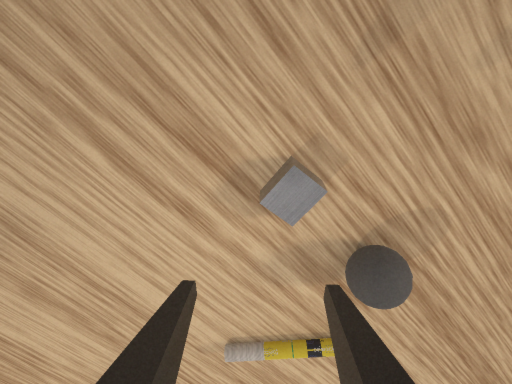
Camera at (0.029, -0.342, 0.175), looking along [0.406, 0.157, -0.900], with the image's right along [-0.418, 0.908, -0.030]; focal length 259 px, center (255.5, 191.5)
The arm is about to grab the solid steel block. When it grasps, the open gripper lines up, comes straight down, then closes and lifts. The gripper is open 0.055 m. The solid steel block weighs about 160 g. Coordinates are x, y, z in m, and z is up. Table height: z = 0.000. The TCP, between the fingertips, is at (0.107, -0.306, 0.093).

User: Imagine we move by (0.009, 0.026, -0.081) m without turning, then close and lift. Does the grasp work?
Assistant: No.

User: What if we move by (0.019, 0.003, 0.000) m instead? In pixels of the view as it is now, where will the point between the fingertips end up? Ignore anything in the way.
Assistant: (248, 317)

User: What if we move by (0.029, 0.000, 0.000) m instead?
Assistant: (233, 329)

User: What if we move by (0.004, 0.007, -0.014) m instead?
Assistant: (270, 278)

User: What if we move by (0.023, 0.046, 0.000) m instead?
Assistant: (324, 351)

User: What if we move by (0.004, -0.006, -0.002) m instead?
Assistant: (243, 285)

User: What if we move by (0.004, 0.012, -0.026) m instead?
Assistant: (277, 262)

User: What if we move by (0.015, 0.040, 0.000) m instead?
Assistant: (321, 337)
